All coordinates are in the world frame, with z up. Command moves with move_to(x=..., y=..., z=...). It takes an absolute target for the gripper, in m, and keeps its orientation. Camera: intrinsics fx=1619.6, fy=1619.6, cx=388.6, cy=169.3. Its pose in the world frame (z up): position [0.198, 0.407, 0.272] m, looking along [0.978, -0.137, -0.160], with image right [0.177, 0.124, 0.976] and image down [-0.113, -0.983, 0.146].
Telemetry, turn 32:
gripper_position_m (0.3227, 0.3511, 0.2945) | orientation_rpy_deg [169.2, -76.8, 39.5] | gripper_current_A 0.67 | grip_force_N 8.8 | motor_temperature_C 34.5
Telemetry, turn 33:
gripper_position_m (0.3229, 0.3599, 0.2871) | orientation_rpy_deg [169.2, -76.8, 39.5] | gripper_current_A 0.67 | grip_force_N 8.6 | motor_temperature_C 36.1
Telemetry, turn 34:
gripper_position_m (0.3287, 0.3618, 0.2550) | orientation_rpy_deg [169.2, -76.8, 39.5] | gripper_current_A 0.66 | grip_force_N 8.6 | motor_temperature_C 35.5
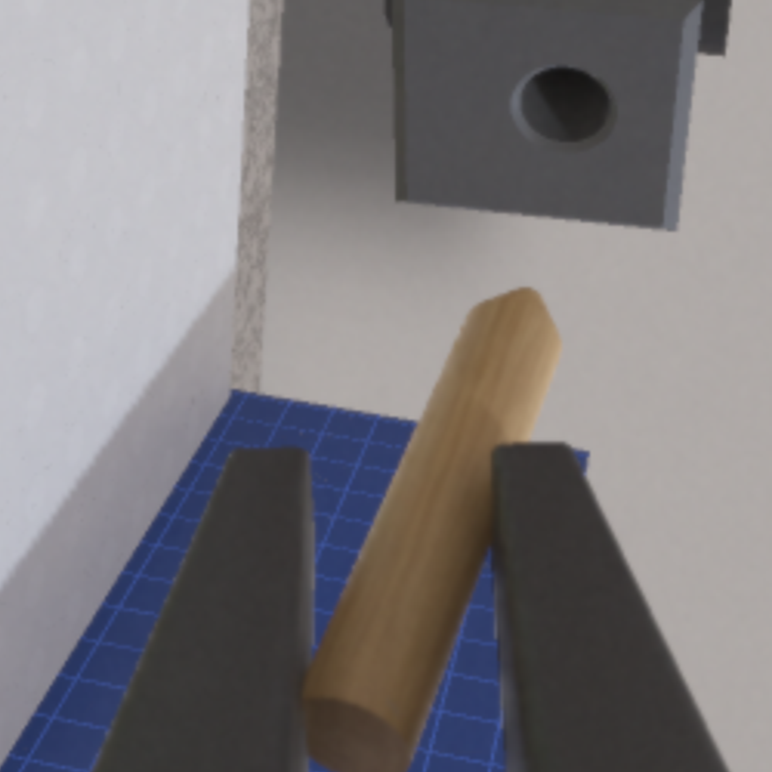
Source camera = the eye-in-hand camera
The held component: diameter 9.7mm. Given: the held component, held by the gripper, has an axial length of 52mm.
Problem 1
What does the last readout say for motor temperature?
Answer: 35.5 C

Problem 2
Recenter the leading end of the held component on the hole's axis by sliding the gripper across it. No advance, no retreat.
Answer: move_to(x=0.3275, y=0.3638, z=0.2549)

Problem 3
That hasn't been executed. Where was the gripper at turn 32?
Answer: (0.3227, 0.3511, 0.2945)
